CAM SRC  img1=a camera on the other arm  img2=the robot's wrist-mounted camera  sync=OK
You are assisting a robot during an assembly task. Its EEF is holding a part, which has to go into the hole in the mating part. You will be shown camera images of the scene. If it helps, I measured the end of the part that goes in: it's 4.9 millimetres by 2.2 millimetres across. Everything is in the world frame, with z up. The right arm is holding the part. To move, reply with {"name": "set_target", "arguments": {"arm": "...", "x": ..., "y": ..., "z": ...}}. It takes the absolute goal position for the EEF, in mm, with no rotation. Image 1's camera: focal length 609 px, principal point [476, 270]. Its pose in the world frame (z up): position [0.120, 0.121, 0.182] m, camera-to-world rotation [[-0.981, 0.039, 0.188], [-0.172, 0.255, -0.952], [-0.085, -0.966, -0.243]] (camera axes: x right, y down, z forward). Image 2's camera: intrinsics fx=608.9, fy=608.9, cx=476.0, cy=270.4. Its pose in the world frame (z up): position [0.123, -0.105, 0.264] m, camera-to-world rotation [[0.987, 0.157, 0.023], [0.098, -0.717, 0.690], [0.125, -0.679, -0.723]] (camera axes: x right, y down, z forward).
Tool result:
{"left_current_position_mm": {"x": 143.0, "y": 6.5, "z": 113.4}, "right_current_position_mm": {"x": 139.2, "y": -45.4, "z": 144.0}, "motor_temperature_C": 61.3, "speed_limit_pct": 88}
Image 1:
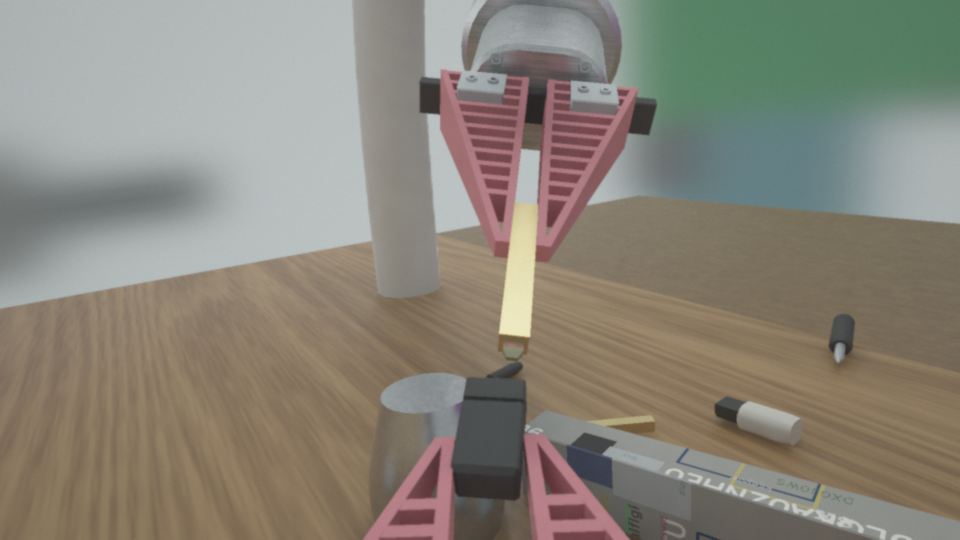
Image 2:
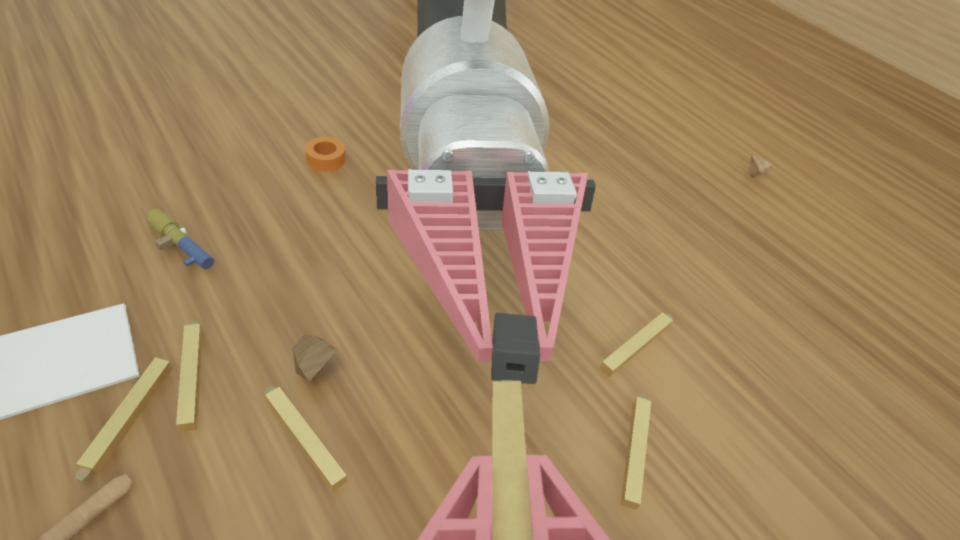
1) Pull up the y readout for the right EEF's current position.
-45.4
